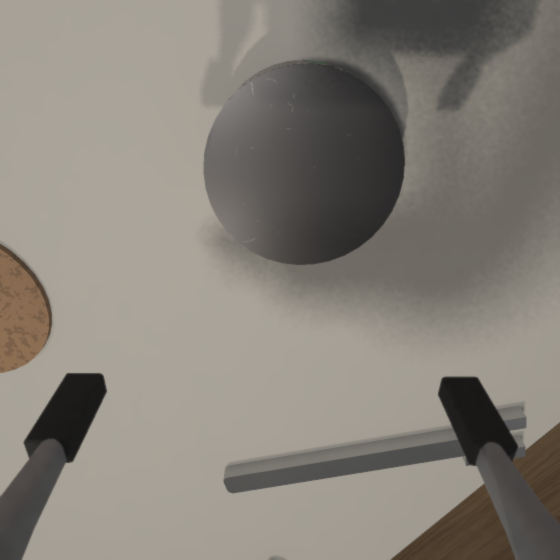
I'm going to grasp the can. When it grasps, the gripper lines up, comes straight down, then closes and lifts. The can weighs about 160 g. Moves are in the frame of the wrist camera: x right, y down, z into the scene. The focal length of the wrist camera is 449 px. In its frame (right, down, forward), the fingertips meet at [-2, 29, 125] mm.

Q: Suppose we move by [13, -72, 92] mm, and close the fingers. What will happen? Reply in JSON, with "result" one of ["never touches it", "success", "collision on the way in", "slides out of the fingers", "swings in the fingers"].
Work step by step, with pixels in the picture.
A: Open fingertips: [206, 190] and [398, 193]
Their height above the table: 12 mm
Way in: clear.
The fingers overlap it by 23 mm from their tips.
Width at the pads: 80 mm
Once gripped, the pads press on it about 15° from head-on.
Weight: about 160 g
Center of mass: [302, 164], 14 mm horizontally from the middle of where it's gripped
The pads can hold that.
Answer: {"result": "success"}

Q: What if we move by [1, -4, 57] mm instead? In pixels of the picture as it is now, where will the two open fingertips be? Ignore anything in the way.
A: [162, 340] and [391, 342]

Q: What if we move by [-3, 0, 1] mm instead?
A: [96, 381] and [425, 384]
